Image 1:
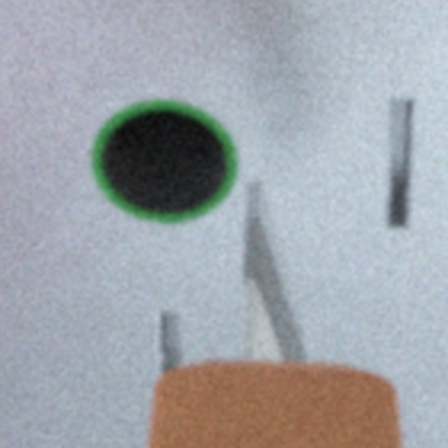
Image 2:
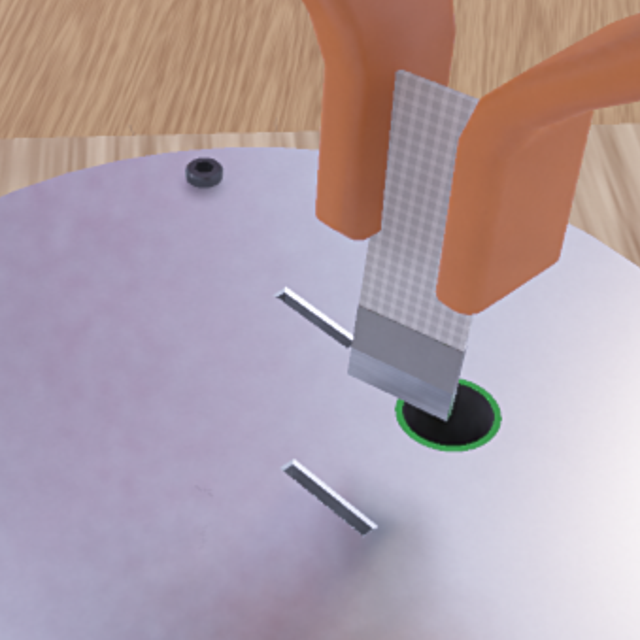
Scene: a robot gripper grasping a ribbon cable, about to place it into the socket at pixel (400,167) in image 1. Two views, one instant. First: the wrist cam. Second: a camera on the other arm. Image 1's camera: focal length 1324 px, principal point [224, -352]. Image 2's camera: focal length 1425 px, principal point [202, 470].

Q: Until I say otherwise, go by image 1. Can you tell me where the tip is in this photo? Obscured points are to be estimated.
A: [275, 247]
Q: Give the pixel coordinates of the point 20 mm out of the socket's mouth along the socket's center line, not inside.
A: [426, 374]
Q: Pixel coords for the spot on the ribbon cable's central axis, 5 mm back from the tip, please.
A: [275, 296]
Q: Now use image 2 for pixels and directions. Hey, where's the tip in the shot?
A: [398, 394]
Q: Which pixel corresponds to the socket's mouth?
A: [327, 496]
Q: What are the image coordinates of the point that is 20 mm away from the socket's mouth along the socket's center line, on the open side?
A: [339, 360]
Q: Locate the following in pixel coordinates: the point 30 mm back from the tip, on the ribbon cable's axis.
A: [443, 165]
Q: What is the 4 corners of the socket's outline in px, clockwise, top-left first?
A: [283, 468], [293, 461], [373, 526], [363, 533]
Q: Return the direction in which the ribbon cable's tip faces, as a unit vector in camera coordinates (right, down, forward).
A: [-0.03, 0.64, 0.77]
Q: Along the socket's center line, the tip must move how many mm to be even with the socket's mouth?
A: 8.7 mm
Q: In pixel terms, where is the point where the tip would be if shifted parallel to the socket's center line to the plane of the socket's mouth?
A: [390, 450]
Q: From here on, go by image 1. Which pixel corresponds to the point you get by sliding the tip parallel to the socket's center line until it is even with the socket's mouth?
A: [276, 167]
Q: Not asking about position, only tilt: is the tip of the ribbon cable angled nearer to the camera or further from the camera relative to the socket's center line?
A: Further
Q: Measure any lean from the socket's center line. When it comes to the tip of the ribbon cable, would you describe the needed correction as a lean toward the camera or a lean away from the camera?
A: Toward
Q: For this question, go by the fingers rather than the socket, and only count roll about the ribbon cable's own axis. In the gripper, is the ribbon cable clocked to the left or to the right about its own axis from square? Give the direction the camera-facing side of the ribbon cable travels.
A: Left
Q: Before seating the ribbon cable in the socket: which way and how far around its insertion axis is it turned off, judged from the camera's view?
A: counterclockwise 16.2°
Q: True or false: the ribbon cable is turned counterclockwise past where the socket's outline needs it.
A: True
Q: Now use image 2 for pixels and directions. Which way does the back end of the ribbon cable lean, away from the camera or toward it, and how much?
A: Toward the camera, 2.1 degrees.
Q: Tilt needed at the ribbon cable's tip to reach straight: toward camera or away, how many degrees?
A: Toward, 2.1°
